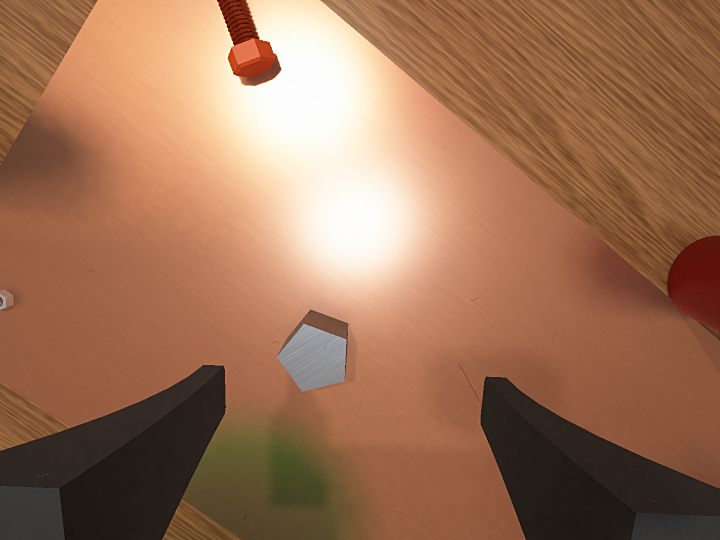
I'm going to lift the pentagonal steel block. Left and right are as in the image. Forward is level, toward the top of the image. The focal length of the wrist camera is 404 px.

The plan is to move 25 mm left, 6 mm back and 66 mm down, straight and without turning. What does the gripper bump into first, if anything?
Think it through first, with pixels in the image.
Path of the gripper's tip: (353, 394) to (308, 341)
Height above the table: 86 mm to 20 mm
Nothing is in the way.
Answer: Nothing

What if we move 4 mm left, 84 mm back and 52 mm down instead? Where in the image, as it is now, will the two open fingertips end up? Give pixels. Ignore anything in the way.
(262, 492) and (436, 499)

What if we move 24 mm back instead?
(229, 450) and (478, 460)
